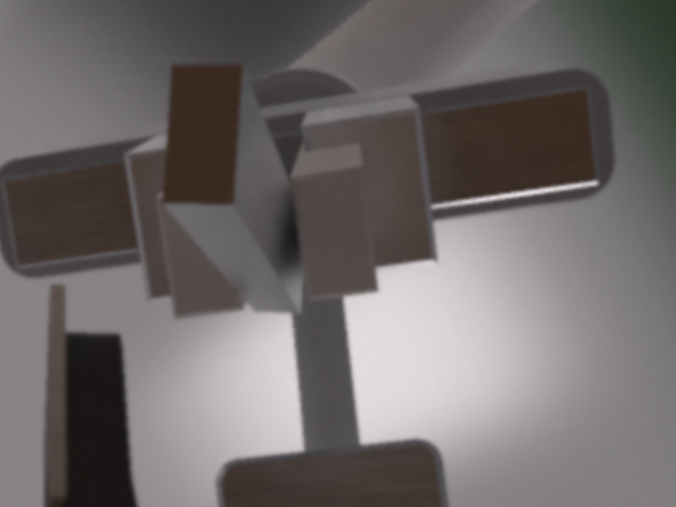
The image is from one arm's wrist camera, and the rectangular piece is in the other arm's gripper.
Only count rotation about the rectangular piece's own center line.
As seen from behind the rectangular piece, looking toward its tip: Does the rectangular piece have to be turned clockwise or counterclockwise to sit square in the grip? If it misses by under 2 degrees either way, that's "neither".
Clockwise
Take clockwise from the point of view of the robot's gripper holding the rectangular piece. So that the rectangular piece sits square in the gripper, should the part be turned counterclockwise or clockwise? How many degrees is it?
Clockwise, 10 degrees
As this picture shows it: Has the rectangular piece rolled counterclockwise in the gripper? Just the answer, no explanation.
No
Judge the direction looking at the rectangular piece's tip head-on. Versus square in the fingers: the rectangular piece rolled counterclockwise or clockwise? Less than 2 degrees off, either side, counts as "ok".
Clockwise
